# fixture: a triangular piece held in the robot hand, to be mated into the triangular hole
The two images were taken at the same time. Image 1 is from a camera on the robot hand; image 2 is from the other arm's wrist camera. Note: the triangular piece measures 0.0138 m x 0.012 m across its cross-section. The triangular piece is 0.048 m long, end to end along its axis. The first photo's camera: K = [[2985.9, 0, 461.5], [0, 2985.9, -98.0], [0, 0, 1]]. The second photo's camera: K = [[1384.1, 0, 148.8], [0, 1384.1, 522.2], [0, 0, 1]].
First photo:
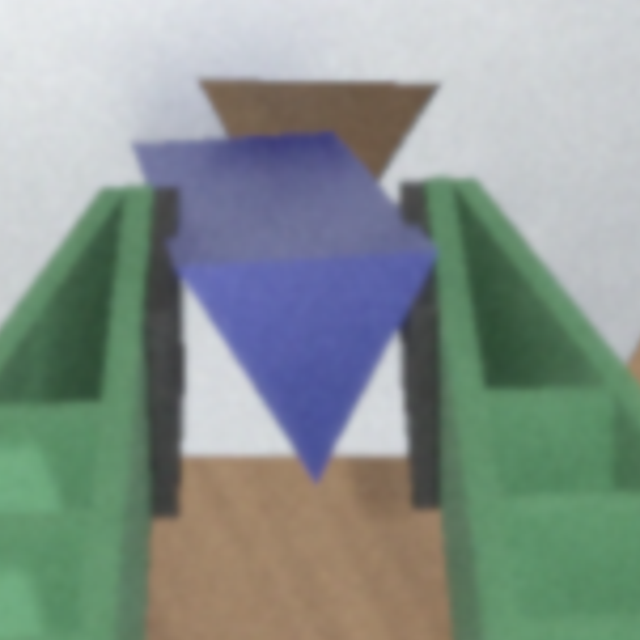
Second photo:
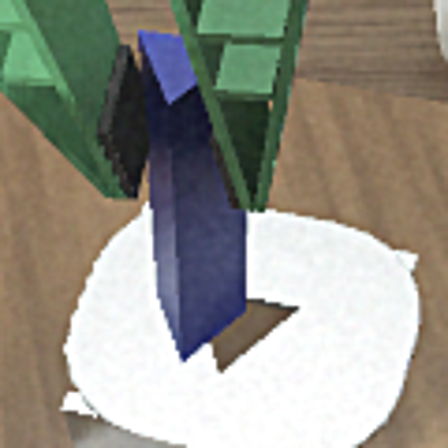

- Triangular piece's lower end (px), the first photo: [234, 195]
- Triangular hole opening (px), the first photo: [317, 150]
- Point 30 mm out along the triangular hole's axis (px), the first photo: [365, 267]
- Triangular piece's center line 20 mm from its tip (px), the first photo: [261, 244]
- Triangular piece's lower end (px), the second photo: [194, 323]
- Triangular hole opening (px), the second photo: [237, 322]
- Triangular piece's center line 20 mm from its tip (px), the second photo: [191, 227]
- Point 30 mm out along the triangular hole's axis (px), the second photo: [229, 187]
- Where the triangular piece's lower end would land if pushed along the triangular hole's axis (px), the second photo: [195, 329]
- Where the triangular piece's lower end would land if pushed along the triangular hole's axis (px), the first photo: [232, 189]
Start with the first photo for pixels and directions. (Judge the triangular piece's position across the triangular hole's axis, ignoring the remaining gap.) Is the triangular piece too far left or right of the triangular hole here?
left
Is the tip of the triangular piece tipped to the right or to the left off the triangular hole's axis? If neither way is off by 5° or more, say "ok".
ok
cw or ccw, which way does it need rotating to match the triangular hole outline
cw
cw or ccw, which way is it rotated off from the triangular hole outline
ccw
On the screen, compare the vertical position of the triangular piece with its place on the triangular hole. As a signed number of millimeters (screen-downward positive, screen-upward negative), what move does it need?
-2.6 mm
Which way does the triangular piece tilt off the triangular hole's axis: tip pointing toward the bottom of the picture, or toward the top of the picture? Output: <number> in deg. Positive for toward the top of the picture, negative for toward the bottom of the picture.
-5
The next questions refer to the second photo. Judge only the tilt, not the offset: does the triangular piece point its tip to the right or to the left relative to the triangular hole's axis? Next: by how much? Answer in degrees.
3° left
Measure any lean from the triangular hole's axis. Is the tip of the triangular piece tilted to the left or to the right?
The tip is tilted to the left.
